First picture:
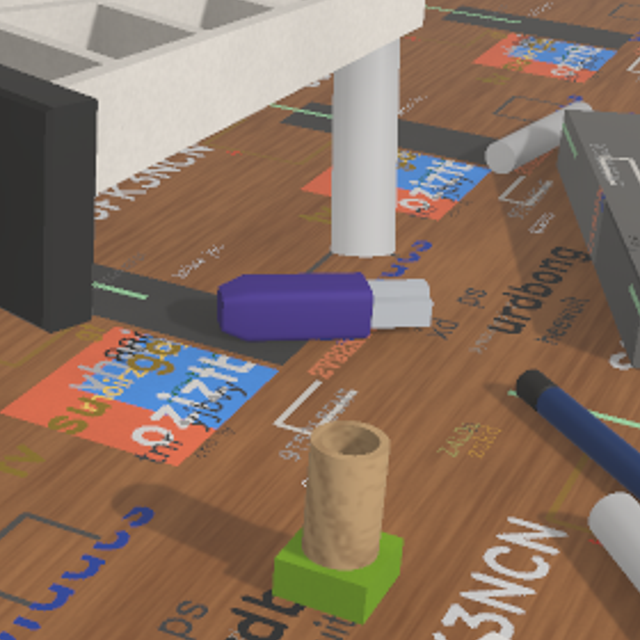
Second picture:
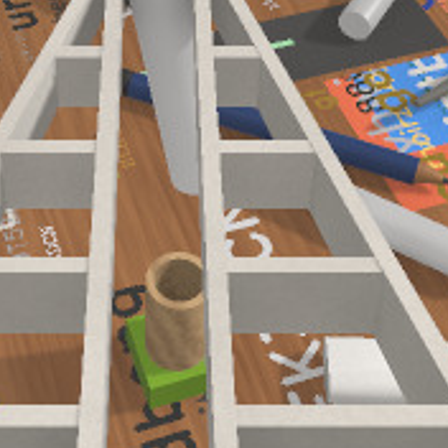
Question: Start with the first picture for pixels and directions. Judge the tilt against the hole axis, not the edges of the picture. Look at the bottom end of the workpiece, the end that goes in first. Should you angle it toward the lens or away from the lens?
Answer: away

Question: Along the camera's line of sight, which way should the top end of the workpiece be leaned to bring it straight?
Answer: Toward the camera

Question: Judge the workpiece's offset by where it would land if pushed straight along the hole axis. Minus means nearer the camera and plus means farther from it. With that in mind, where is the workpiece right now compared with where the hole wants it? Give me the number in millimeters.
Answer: -4.9 mm

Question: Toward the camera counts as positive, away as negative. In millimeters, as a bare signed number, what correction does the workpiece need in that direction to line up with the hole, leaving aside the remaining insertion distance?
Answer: -4.9

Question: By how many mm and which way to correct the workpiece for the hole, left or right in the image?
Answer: 0.8 mm right

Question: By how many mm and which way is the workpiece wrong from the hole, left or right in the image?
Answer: 0.8 mm left

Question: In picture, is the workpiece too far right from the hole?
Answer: No

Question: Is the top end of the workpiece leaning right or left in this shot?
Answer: Left.
